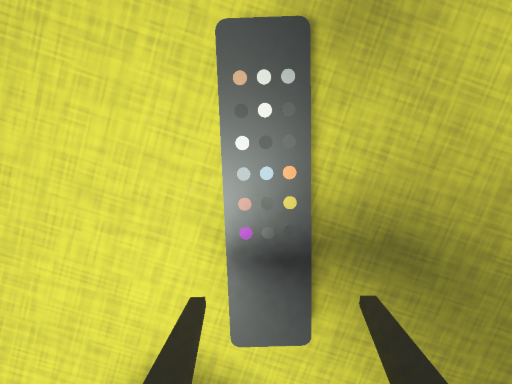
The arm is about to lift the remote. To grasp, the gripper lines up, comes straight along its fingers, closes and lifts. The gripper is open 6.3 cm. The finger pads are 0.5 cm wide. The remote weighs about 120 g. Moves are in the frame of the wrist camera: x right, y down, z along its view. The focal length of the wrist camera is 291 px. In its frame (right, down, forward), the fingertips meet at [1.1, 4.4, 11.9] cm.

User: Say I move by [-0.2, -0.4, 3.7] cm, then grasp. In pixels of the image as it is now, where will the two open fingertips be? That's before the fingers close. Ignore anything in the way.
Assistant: [214, 267] and [331, 266]

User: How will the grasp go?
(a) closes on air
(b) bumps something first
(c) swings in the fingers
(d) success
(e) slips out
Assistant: a

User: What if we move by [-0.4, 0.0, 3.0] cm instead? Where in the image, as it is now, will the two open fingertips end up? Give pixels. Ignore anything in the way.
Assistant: [208, 278] and [331, 277]
